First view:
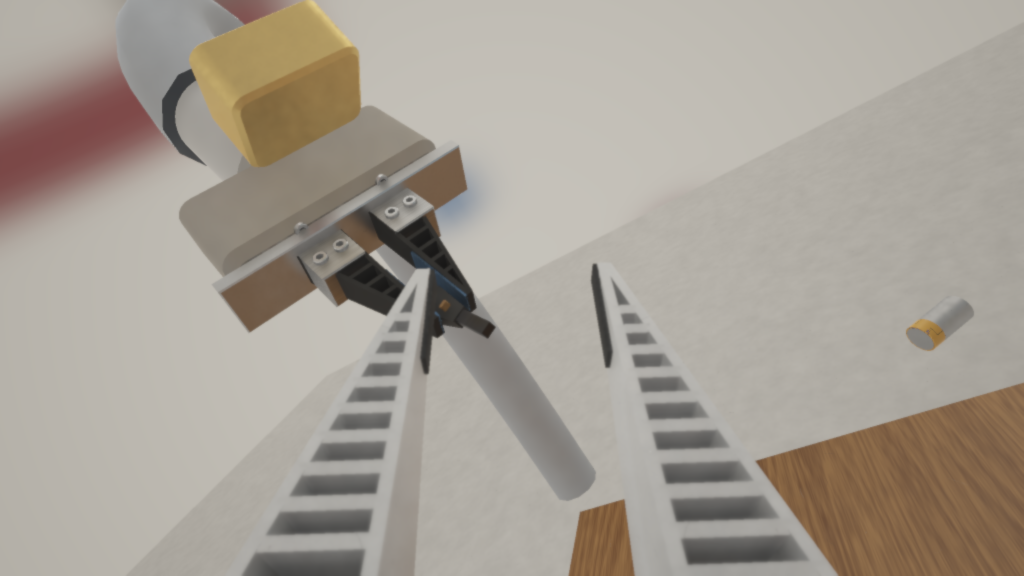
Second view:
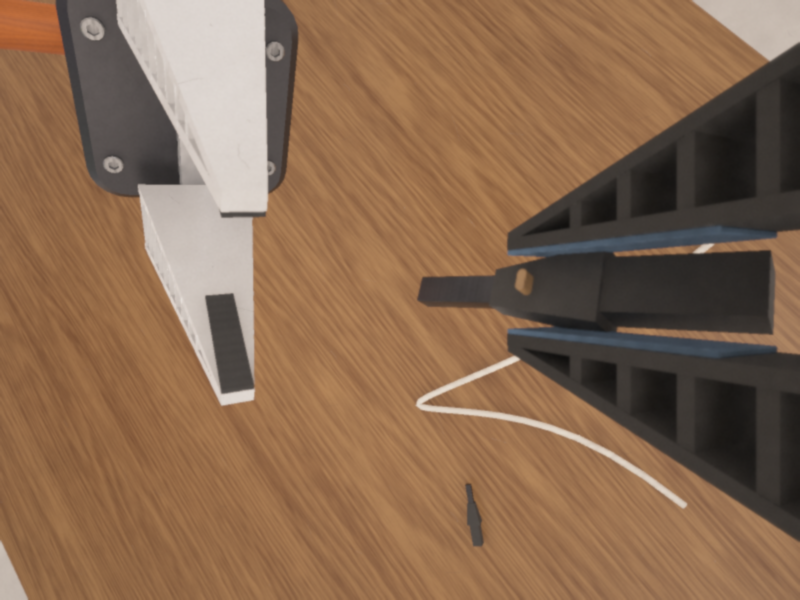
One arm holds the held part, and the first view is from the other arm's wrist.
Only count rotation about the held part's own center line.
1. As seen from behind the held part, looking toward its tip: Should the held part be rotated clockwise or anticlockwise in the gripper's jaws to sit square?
anticlockwise
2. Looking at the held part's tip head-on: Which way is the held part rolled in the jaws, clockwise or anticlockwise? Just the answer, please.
anticlockwise
